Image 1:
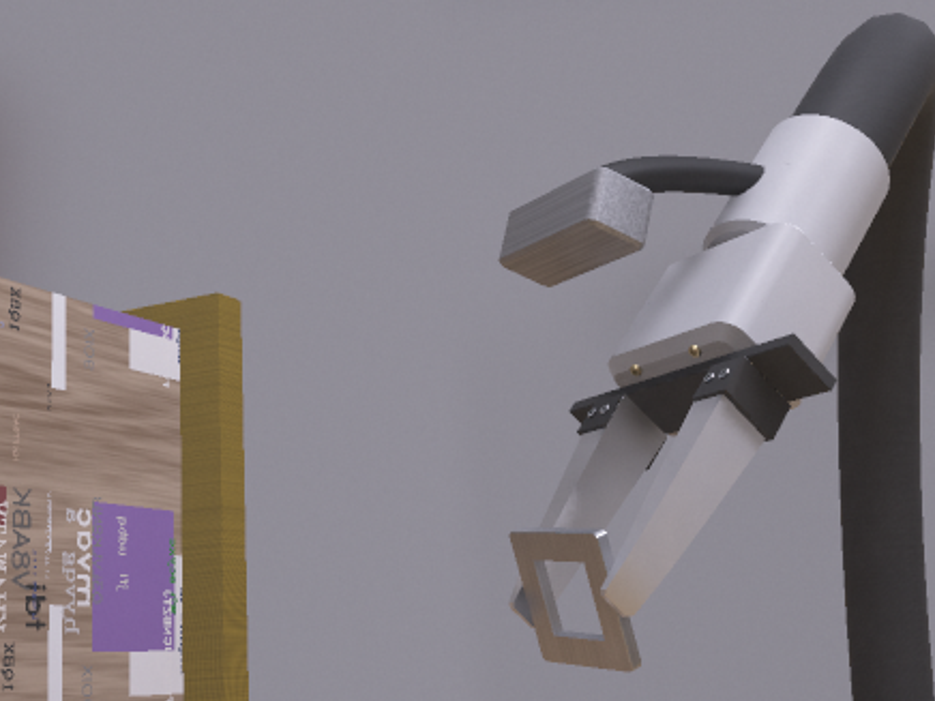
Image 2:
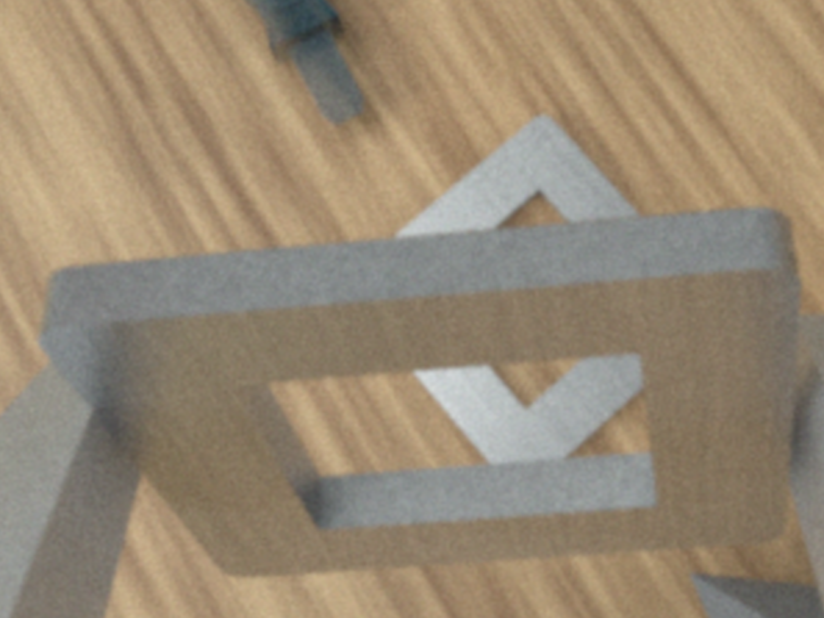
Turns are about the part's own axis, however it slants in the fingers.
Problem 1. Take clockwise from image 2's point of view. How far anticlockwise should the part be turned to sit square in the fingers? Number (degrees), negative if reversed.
-7.8

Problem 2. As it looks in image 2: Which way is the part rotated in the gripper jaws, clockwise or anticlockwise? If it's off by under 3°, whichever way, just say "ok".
Anticlockwise

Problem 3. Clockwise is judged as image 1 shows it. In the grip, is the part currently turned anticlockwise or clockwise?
Clockwise
